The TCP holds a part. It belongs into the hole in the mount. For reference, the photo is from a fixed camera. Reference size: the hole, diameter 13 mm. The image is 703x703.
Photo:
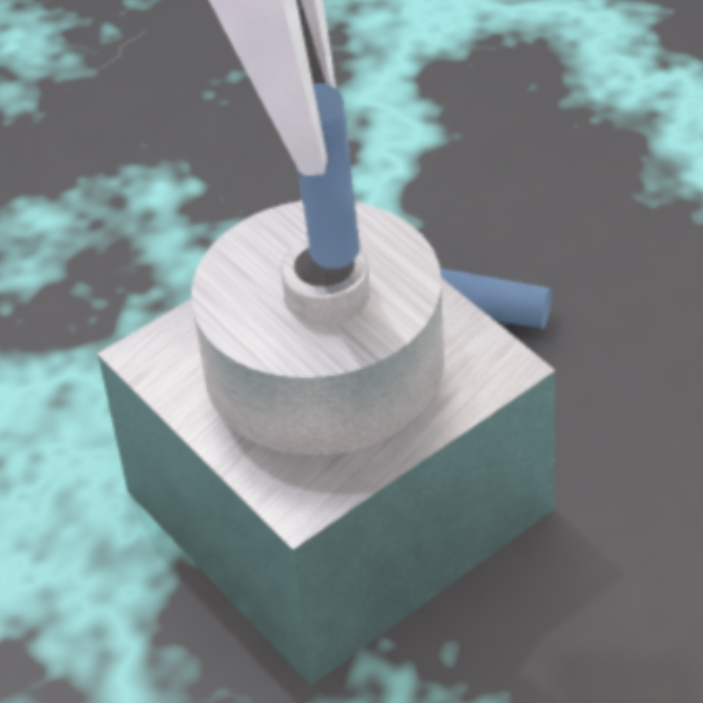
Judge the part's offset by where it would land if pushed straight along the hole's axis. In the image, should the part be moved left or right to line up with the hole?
Left

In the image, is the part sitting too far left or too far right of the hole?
Right

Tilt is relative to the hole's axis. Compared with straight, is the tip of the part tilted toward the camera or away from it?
The tip is tilted 8° away from the camera.

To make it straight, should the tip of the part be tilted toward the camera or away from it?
The tip should be tilted 8° toward the camera.
